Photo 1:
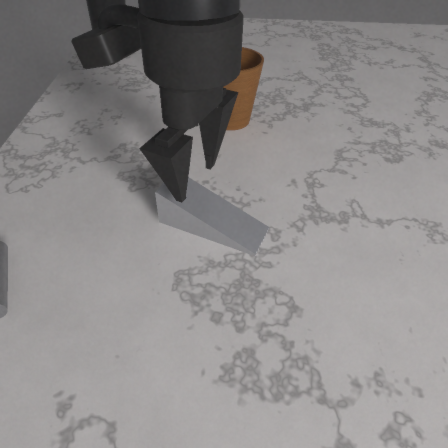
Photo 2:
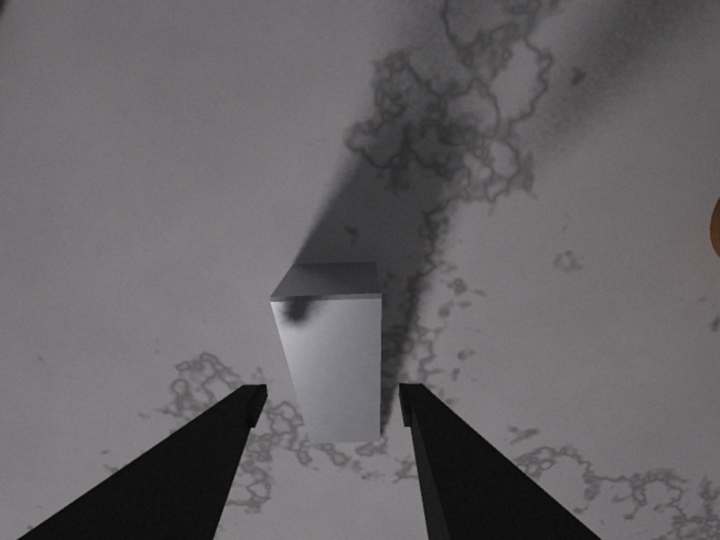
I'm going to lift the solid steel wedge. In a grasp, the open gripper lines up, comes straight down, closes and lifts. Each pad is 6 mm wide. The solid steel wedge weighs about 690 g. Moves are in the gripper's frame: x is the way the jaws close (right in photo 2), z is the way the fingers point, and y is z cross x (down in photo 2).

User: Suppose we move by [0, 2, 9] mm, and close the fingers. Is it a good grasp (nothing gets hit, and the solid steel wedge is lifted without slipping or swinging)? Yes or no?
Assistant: No

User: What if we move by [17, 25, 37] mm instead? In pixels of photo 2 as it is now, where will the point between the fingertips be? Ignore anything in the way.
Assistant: [374, 380]

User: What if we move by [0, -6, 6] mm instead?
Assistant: [334, 364]
